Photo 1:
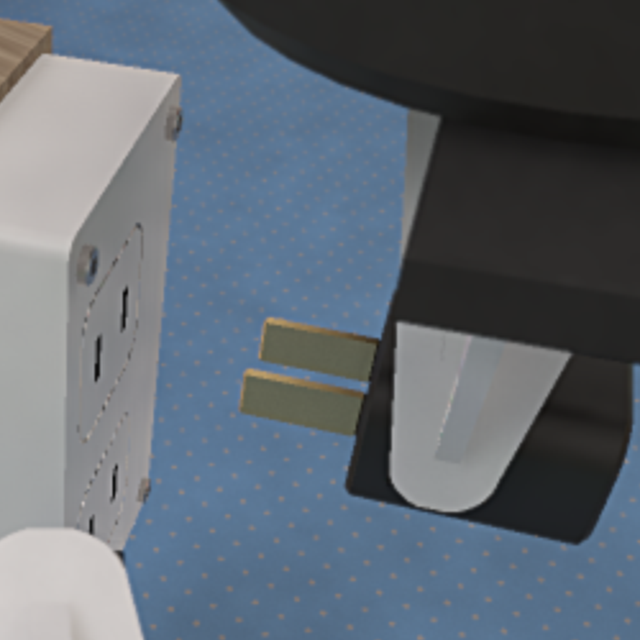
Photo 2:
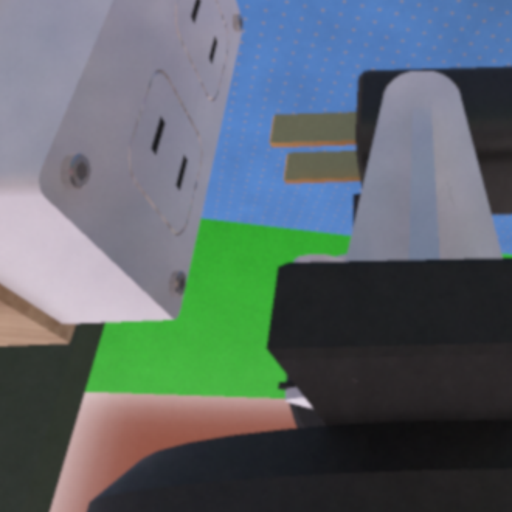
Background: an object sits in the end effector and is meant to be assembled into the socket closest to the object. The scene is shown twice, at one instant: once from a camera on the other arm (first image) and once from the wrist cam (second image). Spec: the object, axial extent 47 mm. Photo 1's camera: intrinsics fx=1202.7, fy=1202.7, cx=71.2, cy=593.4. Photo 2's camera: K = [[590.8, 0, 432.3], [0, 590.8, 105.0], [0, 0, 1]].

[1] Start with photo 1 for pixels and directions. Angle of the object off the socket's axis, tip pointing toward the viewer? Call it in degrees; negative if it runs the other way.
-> 0.2

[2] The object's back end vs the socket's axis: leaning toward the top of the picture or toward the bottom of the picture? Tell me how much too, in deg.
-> 0.0°

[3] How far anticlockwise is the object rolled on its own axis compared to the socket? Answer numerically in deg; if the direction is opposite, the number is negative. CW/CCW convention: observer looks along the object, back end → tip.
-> 0.0

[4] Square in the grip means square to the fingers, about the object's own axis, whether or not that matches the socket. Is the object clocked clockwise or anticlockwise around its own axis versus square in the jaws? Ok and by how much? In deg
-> 0.3° clockwise
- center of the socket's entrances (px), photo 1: (111, 333)
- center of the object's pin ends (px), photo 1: (251, 363)
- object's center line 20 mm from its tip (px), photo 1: (399, 393)
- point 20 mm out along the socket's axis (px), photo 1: (251, 362)
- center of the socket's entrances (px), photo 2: (170, 154)
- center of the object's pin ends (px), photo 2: (278, 150)
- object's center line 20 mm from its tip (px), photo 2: (385, 146)
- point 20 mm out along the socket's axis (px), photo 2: (278, 151)
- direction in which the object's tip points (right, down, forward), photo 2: [-1.00, 0.03, -0.03]
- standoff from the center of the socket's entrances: 20 mm
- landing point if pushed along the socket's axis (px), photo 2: (171, 153)
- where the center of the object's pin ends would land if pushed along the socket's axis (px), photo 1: (111, 335)
